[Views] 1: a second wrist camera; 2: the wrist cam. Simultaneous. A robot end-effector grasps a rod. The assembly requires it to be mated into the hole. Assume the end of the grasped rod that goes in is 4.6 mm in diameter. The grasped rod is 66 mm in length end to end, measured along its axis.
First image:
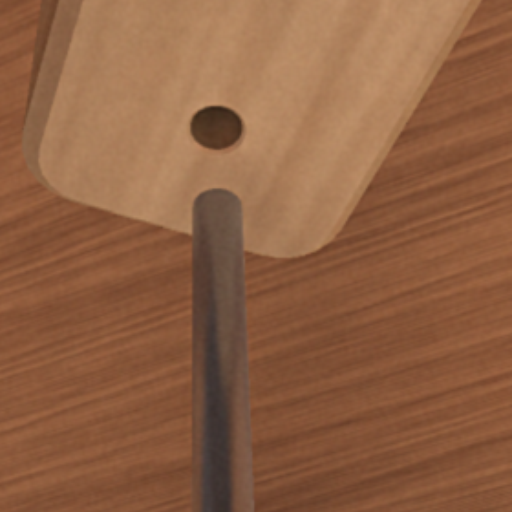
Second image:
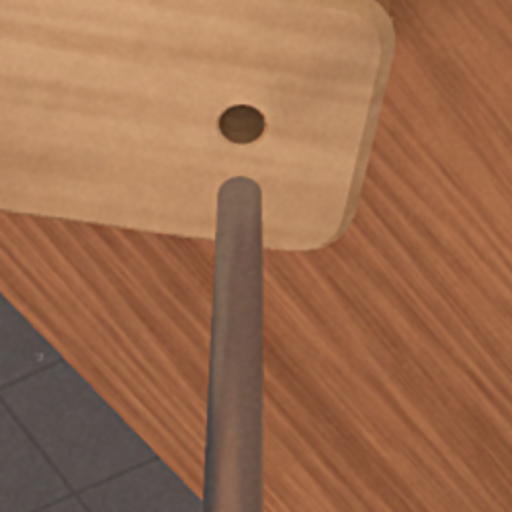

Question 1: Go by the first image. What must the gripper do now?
It's lined up and straight, so push it straight in.
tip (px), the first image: (217, 206)
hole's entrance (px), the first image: (216, 130)
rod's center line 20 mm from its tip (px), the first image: (220, 371)
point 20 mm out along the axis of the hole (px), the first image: (220, 274)
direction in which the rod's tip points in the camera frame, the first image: [-0.06, -0.82, 0.57]
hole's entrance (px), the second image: (241, 126)
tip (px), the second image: (239, 193)
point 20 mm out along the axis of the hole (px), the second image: (239, 253)
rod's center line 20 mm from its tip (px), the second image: (236, 347)
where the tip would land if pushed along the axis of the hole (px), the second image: (241, 127)
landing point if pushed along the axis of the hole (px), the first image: (215, 129)
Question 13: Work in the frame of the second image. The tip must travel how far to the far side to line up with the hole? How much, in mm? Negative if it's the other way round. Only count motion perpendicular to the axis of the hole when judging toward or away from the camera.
-0.1
